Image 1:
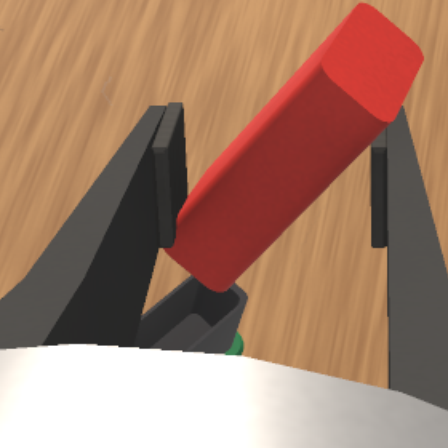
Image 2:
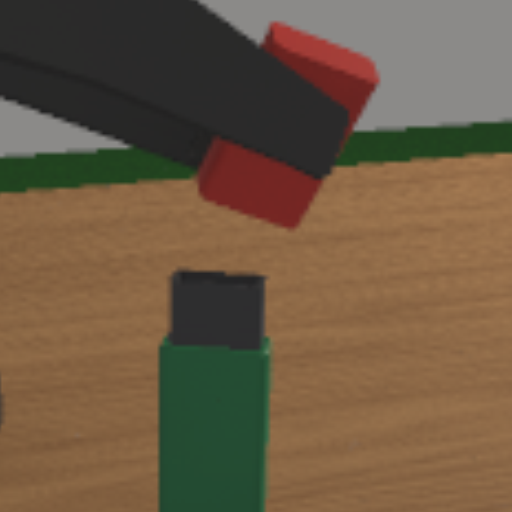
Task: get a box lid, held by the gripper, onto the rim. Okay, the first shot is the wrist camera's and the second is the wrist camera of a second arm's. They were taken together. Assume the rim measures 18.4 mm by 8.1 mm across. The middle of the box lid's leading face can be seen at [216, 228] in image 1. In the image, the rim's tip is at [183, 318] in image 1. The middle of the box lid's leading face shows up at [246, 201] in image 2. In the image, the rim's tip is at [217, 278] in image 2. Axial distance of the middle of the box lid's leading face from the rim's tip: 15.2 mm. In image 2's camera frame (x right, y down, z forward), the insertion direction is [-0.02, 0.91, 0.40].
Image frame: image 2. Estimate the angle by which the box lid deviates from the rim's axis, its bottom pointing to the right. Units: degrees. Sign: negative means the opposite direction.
-23.0
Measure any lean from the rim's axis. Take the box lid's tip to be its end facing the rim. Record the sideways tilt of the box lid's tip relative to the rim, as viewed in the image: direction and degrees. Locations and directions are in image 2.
Left, 23.0°
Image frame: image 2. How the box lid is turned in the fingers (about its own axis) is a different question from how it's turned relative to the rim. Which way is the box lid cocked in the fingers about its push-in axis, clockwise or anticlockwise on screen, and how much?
clockwise, 16.9°
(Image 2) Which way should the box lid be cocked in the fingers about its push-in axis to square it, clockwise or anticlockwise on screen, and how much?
anticlockwise, 16.9°
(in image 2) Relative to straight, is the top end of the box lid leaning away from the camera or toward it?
It leans 15.0 degrees toward the camera.
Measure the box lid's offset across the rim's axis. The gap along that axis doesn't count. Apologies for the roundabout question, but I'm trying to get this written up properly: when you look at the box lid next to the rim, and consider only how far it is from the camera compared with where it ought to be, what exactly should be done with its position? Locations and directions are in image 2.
Move it closer to the camera
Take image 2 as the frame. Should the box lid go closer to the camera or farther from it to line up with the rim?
Closer
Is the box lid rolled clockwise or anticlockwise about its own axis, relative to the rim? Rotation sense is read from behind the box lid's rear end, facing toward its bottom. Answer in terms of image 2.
anticlockwise
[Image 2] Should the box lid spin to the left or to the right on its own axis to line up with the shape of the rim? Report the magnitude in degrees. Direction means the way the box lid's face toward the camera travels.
left, 16.8°
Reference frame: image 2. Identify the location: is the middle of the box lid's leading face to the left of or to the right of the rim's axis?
right
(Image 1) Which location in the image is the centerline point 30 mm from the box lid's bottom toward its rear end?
[356, 79]
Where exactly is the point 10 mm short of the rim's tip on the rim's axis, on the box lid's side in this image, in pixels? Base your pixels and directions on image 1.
[193, 281]
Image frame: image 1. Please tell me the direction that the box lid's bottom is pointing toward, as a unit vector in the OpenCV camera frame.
[-0.61, 0.66, 0.44]
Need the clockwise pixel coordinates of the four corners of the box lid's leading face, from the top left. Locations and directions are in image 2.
[195, 170], [292, 204], [298, 233], [198, 199]
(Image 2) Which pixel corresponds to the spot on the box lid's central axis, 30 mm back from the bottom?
[316, 69]
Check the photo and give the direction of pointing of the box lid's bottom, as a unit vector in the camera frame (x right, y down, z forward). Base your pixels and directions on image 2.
[-0.40, 0.71, 0.59]
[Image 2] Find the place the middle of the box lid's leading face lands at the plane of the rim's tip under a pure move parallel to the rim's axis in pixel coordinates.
[244, 276]
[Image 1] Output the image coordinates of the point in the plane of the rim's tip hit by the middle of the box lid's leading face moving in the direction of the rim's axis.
[199, 287]
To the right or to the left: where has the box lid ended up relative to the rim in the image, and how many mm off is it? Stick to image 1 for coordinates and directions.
To the right, 1.0 mm
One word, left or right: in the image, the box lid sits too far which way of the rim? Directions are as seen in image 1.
right
